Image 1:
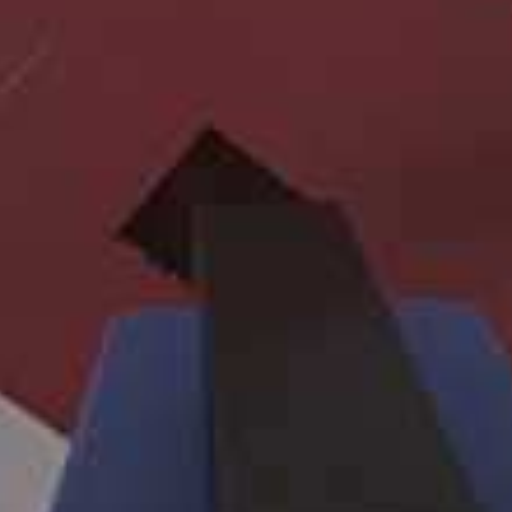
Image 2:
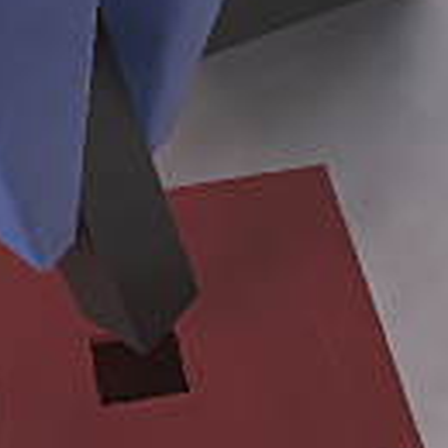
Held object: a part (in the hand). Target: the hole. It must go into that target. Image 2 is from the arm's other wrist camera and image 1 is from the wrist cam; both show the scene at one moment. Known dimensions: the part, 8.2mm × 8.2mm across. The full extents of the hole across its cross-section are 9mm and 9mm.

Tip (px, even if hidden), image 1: [265, 266]
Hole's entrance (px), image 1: [216, 221]
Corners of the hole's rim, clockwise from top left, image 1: [208, 123], [315, 205], [224, 315], [115, 235]
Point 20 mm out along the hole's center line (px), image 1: [306, 325]
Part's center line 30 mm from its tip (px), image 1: [313, 457]
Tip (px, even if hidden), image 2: [141, 307]
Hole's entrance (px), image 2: [139, 362]
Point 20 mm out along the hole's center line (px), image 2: [122, 230]
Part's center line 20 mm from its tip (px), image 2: [89, 184]
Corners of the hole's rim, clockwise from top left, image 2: [89, 335], [175, 321], [190, 390], [101, 406]
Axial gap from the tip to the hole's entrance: 8 mm
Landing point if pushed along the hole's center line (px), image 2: [147, 359]
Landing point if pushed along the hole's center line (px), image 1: [230, 226]
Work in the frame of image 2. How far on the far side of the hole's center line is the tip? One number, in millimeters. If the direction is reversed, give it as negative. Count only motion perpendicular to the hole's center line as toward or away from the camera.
0
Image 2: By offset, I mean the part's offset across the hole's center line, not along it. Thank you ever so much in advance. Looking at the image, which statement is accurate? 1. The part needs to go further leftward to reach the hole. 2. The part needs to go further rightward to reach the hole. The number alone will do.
1
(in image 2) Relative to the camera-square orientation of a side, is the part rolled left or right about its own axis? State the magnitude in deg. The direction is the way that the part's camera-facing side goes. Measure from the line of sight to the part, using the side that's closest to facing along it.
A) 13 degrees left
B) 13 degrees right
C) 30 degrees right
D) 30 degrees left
C
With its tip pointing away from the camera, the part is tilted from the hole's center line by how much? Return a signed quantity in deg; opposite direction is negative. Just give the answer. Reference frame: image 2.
6
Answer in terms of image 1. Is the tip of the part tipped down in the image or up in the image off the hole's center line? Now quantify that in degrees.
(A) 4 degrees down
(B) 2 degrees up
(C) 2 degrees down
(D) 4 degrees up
C
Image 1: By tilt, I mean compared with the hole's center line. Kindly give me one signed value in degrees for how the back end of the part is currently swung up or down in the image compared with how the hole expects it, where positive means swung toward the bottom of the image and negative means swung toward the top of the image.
-2°
